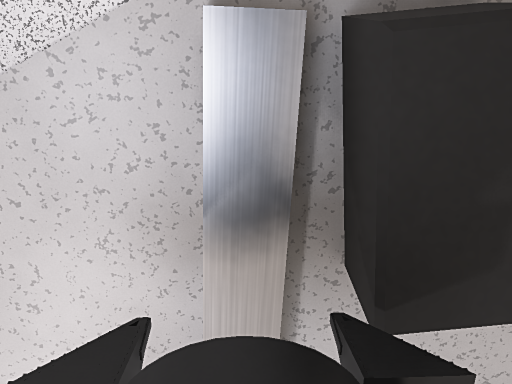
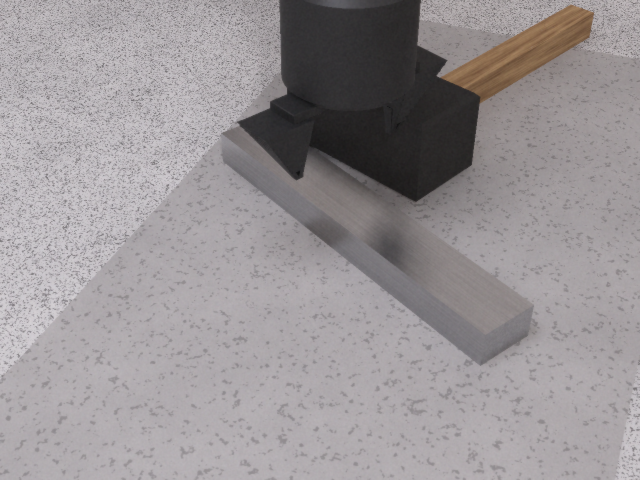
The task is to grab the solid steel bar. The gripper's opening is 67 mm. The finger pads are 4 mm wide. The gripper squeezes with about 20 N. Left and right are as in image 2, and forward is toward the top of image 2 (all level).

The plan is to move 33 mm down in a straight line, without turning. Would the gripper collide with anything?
Yes.
